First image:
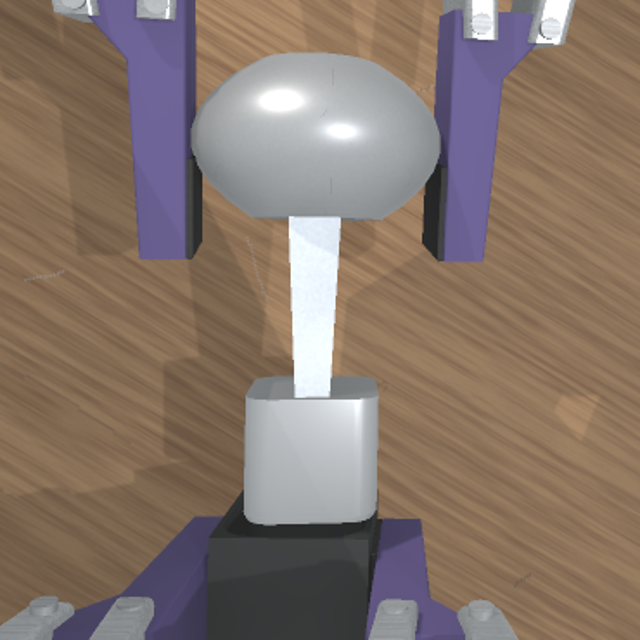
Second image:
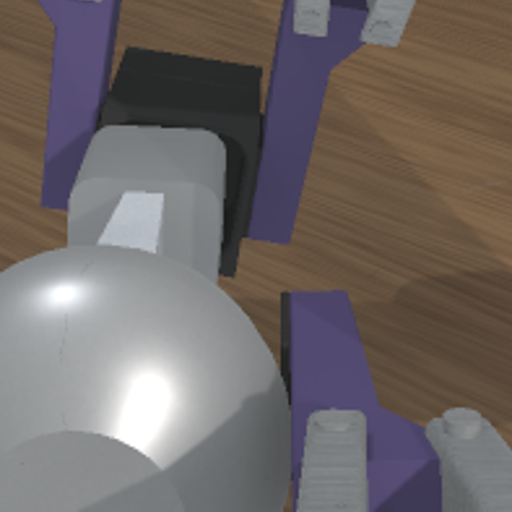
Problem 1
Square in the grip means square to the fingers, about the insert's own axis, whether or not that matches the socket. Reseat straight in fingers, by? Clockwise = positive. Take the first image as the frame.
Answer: -4°

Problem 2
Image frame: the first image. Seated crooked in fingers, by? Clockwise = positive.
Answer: +4°

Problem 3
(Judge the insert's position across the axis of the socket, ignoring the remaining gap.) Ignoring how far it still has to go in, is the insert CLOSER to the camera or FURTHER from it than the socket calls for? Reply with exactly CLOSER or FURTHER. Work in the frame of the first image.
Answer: CLOSER

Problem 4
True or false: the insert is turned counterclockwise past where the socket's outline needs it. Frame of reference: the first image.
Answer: True

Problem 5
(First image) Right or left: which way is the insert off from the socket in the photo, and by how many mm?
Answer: Right, 2.3 mm

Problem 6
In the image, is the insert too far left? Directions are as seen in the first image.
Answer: No
